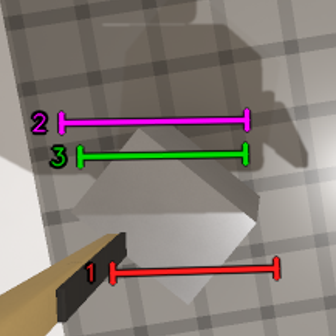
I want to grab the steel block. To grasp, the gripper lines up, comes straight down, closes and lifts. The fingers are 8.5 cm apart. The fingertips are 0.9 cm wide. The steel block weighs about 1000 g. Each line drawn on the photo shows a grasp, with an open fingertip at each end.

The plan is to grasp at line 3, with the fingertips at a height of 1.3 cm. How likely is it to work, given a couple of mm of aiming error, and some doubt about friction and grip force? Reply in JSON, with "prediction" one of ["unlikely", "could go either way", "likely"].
{"prediction": "unlikely"}
